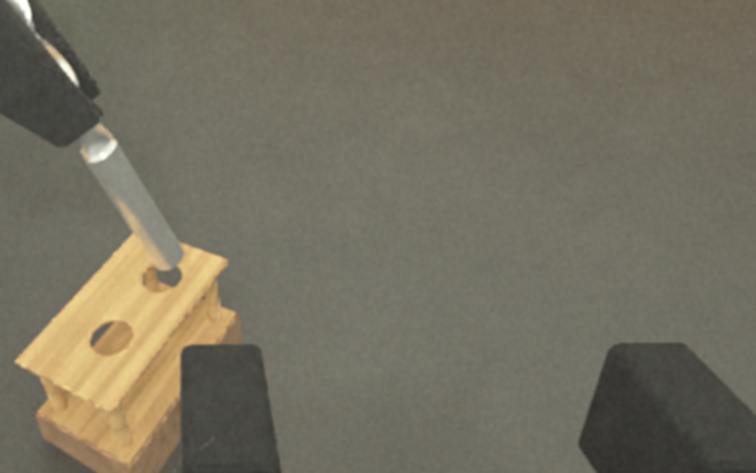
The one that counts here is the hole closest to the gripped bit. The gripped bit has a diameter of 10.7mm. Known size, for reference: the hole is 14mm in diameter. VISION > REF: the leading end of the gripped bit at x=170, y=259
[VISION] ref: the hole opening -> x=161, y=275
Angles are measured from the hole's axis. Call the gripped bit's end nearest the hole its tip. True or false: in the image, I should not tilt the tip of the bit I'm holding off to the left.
False

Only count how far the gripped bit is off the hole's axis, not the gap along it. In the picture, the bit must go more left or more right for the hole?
More left

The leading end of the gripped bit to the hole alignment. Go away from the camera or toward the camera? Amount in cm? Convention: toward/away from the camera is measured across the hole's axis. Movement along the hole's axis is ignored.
away, 0.3 cm
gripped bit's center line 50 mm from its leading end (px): x=98, y=147
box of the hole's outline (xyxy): [141, 260, 182, 290]
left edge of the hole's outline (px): x=141, y=279
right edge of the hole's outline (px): x=181, y=270
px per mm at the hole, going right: 2.9
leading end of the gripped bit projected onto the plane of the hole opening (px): x=174, y=280
